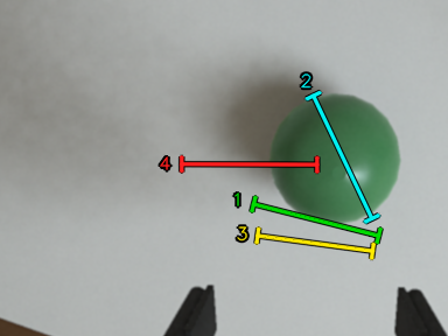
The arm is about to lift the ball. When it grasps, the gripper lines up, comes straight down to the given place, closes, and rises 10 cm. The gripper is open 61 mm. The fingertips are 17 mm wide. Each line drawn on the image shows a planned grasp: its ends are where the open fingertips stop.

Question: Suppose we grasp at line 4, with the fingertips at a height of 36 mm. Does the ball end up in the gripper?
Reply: No
